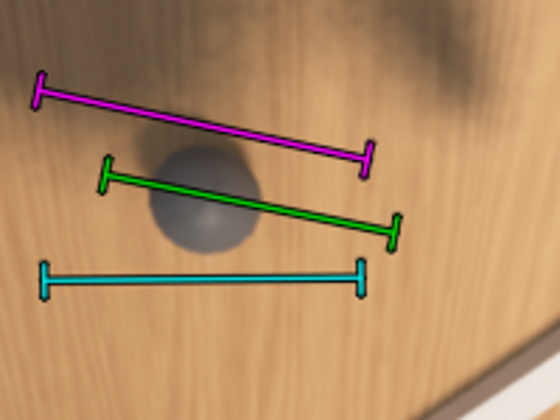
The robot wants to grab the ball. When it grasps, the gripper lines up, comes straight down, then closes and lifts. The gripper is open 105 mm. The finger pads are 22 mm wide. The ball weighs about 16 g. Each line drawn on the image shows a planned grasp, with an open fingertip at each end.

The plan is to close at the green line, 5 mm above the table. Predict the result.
It's held firmly, and lifts cleanly.
